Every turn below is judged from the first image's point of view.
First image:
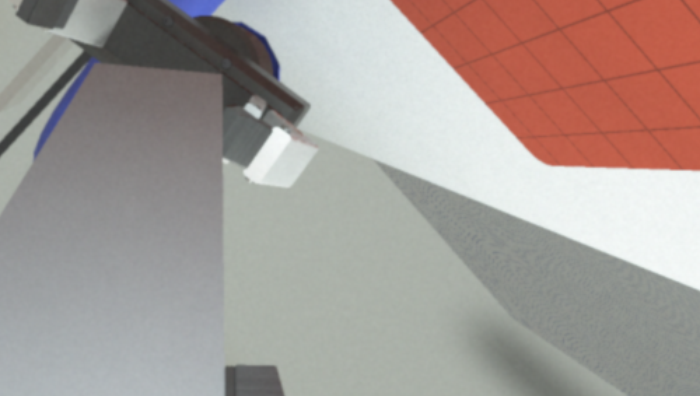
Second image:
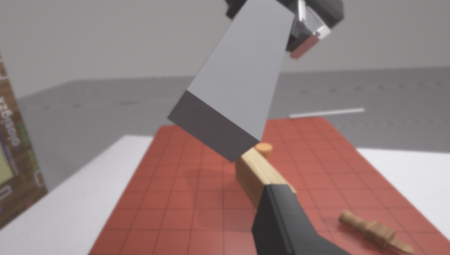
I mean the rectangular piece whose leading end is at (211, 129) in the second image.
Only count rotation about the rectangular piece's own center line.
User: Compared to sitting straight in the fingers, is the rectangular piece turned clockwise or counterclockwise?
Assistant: clockwise
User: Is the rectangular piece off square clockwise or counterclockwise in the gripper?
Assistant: clockwise
